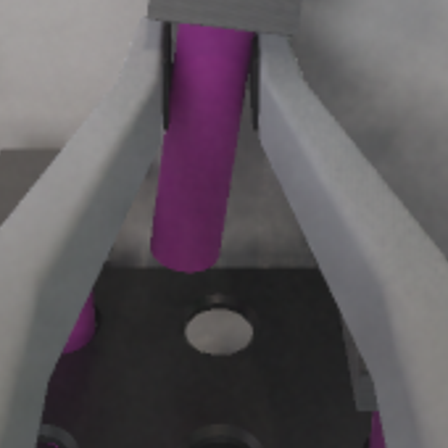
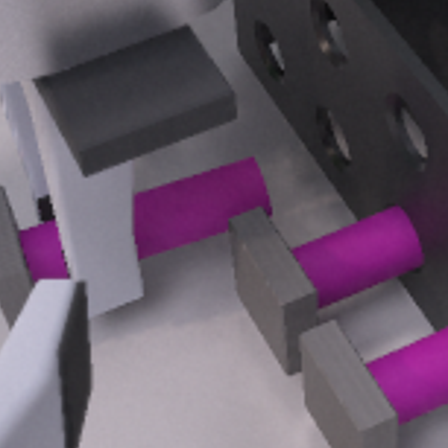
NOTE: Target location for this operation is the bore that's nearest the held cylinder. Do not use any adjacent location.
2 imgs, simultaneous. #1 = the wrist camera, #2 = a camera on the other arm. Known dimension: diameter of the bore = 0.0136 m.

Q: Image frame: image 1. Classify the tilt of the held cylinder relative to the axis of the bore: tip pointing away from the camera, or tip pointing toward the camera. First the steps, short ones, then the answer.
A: If it were straight, the held cylinder would be seen about 50° from end-on
It's seen about 53° from end-on
Its back end leans 53 - 50 = 3° away from the camera, so its tip points toward the camera
Final answer: toward

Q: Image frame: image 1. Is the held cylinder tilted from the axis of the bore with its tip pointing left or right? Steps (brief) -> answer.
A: Tip at [184, 248]
30 mm back along its center line: [204, 108]
If it were straight, that would be at [183, 111]
The difference has a component of 21.8 px right
At about 5.62 px/mm, that's 21.8 / 5.62 = 3.9 mm
Its back end leans asin(3.9 / 30) = 7° that way, so its tip points left
Final answer: left

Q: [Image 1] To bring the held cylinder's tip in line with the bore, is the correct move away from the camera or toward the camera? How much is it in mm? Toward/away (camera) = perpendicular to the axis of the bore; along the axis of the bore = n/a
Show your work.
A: Image 1: tip at [184, 248], bore at [219, 323]
Image 2: tip at [262, 186], bore at [332, 139]
Let g be the gap along the axis, d the offset away from image 1's camera, and s the offset to the right in image 1
s ≈ -6.6 mm
In image 1 it looks 13.0 mm out along the axis: 0.72 g + 0.69 d + 0.02 s = 13.0
In image 2 it looks 17.3 mm out along the axis: 0.95 g + 0.22 d + 0.19 s = 17.3
Solving: g = 19.9 mm, d = -1.8 mm
Final answer: away, 1.8 mm

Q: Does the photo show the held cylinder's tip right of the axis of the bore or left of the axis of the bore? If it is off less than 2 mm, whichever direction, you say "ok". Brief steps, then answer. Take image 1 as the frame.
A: Tip at [184, 248], bore at [219, 323]
Gap along the axis ≈ 19.9 mm
Pushed straight in, it lands at [185, 330]
Its miss has a component of 33.2 px left
Scale that way ≈ 5.04 px/mm
Offset = 33.2 / 5.04 = 6.6 mm
Final answer: left
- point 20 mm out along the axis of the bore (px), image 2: [248, 172]
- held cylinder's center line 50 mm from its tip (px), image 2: [32, 260]
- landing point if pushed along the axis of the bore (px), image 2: [346, 152]

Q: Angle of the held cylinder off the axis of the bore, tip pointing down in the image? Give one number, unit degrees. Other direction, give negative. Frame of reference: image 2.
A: +4

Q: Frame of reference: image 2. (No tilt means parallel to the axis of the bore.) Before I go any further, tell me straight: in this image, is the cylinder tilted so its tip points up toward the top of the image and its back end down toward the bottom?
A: No

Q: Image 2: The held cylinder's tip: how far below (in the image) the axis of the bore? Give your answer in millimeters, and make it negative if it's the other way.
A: +3.9
